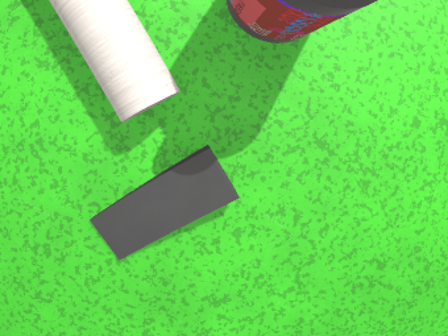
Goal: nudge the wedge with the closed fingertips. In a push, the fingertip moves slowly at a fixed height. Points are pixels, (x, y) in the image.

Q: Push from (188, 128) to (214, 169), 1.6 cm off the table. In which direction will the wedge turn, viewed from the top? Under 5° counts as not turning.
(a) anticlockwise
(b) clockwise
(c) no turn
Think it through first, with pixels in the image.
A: In the image, it goes mostly down.
The center of mass is at (176, 196). Projected to the push's height, it's at (175, 200).
The push's line passes right of the center of mass.
Pushing down, right of the center of mass, turns it clockwise.
Answer: b
